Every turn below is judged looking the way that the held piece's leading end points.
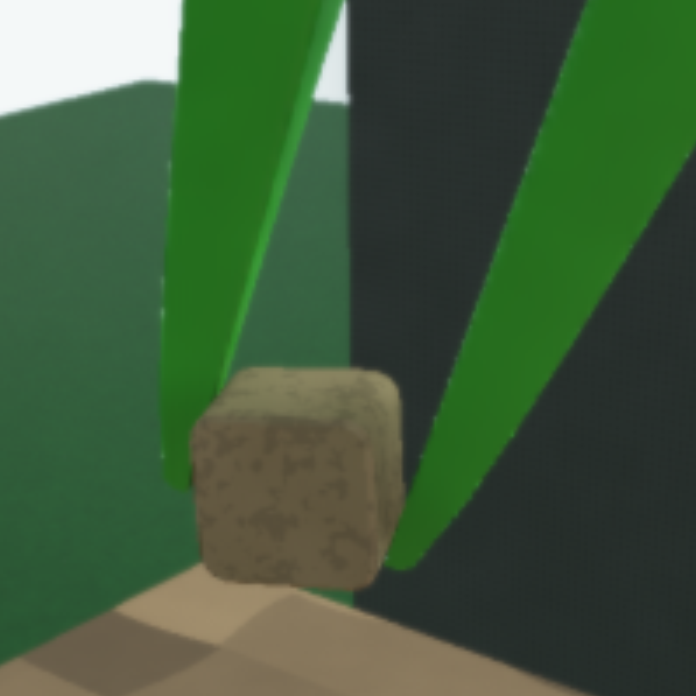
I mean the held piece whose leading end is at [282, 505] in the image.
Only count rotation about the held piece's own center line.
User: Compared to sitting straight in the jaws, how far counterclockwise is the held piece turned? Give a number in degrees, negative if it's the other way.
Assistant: -20
